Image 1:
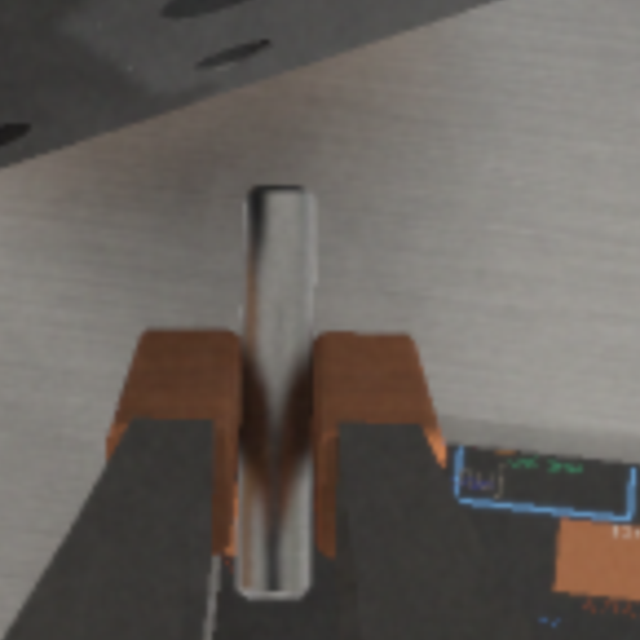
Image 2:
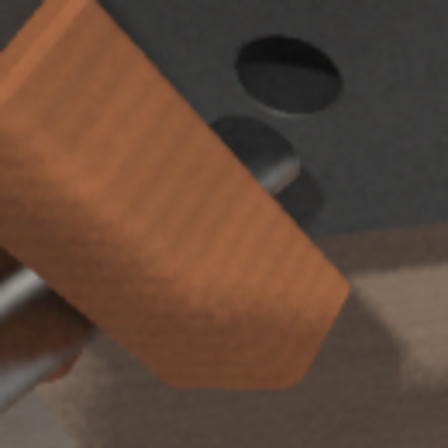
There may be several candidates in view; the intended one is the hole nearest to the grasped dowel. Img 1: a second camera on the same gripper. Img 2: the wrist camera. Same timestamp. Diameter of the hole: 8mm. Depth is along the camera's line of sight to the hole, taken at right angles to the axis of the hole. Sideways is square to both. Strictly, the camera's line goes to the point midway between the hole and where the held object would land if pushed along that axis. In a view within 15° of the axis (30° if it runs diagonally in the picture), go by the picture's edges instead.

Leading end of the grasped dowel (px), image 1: [279, 188]
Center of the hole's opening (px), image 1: [232, 57]
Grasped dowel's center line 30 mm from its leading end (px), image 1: [274, 500]
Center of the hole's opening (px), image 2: [287, 77]
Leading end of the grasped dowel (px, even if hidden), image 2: [260, 146]
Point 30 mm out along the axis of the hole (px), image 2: [209, 237]
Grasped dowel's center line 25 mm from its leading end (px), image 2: [47, 305]
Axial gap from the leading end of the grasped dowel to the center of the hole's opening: 13.8 mm
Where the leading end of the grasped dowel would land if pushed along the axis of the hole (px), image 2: [292, 80]
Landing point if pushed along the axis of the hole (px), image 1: [234, 57]
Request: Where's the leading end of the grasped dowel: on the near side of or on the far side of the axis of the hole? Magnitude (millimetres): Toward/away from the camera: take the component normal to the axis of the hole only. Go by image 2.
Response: Far side, 0.1 mm
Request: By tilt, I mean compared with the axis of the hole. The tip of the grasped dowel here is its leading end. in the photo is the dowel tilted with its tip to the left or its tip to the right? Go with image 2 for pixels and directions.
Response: right
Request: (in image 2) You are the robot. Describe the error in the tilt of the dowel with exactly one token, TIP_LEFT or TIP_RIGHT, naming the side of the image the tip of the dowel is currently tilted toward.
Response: TIP_RIGHT
